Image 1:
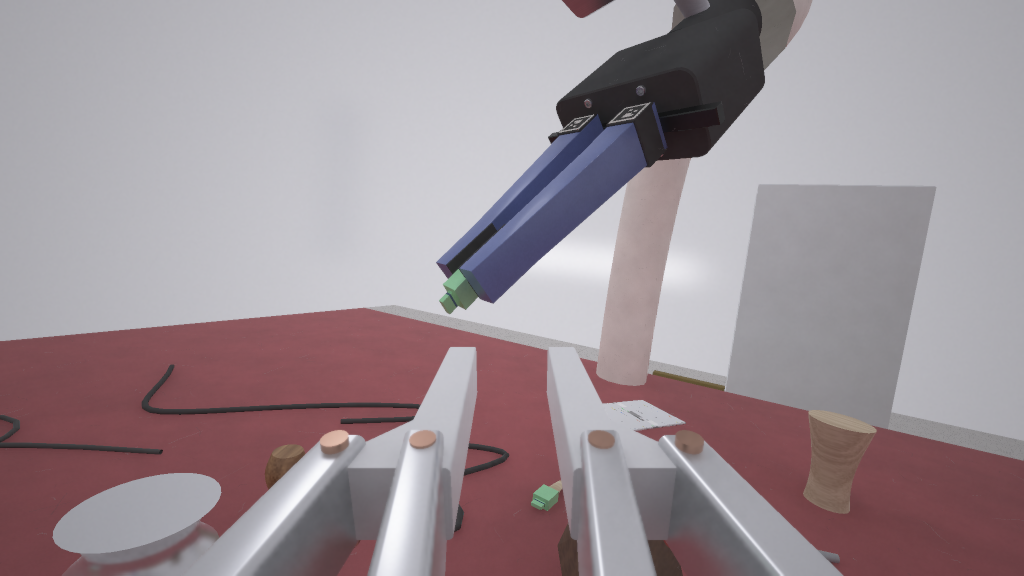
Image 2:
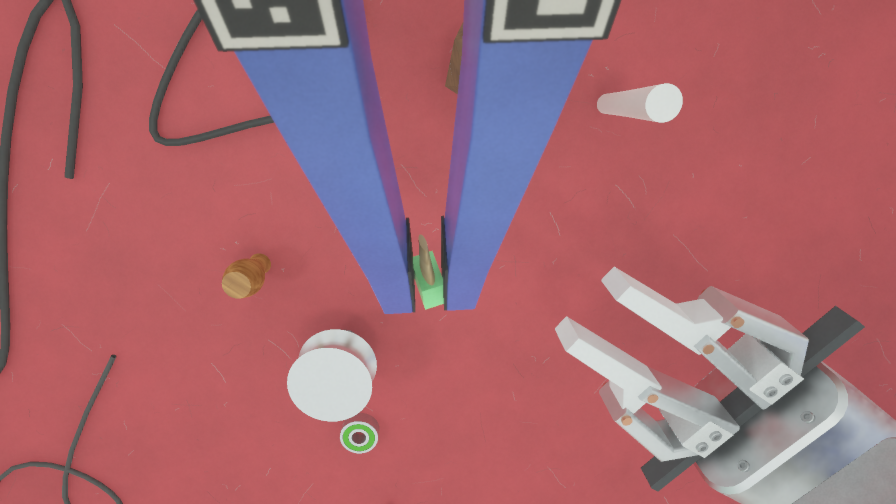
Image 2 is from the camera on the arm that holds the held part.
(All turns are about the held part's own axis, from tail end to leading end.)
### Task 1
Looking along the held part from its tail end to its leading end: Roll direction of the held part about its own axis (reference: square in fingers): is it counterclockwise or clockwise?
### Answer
Counterclockwise
